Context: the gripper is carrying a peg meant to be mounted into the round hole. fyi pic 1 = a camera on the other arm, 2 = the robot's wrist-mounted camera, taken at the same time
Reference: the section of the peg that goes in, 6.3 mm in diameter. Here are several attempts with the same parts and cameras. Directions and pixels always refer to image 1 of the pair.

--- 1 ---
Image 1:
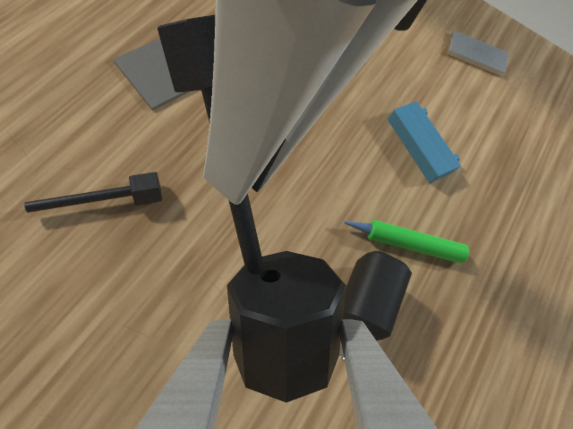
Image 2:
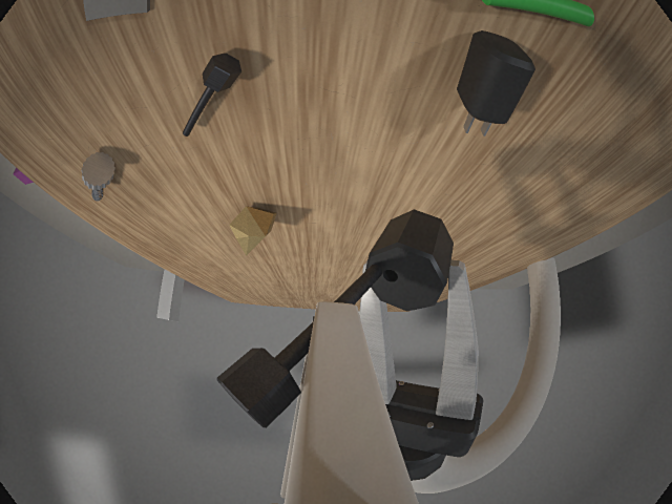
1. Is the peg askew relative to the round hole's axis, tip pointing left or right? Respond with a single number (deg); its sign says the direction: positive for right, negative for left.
9

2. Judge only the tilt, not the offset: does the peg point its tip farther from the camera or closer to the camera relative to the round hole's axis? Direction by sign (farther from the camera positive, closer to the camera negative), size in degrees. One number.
-5

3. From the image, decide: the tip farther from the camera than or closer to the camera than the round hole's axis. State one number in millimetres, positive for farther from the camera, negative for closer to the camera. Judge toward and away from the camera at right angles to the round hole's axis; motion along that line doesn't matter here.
4

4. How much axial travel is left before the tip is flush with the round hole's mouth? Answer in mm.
2 mm

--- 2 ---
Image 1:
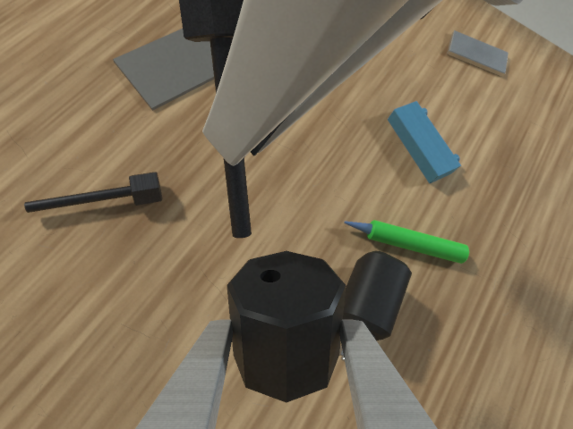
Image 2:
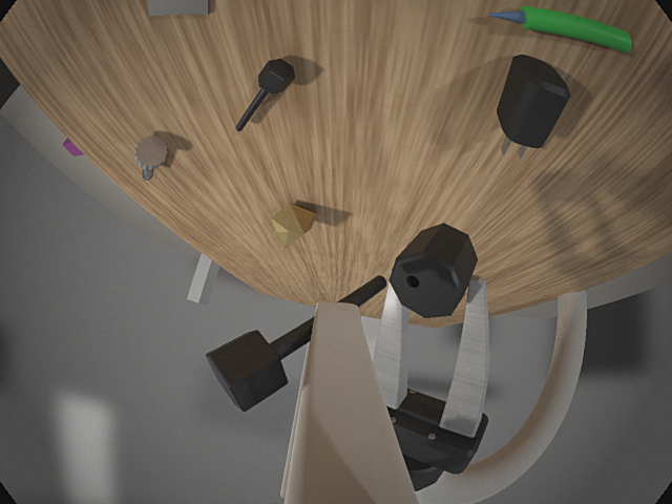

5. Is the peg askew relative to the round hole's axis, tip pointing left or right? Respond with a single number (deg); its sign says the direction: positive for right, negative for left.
2

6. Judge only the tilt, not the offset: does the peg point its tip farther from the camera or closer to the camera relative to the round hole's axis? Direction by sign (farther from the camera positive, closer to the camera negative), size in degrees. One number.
-9

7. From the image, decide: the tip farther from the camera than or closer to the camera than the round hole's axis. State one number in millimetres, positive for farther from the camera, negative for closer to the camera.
7

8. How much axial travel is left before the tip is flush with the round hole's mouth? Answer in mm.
12 mm

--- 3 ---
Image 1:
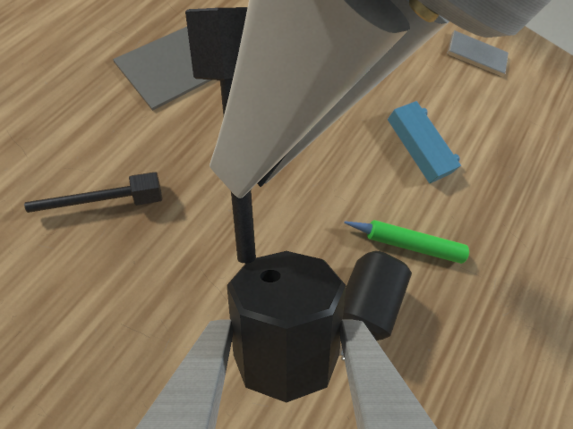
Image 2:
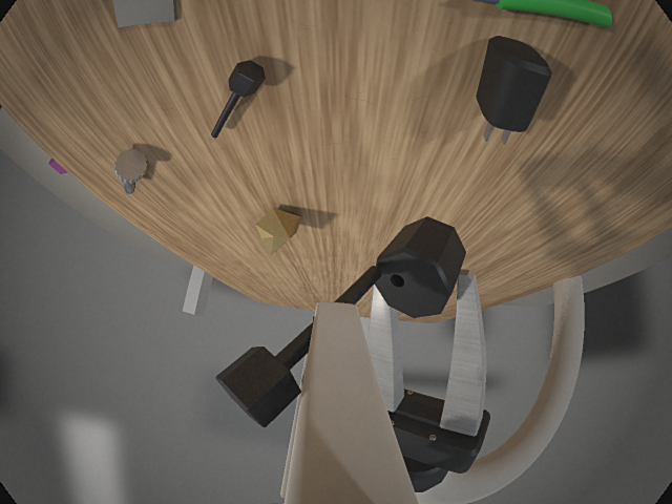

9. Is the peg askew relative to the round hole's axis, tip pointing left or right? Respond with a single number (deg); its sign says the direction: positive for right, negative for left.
1

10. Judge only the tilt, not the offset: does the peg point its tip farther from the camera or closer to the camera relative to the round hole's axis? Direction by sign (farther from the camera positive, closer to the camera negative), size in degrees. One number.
-3

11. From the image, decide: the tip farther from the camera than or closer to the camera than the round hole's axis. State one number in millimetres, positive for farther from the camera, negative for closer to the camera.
6

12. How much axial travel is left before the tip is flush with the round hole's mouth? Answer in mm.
3 mm
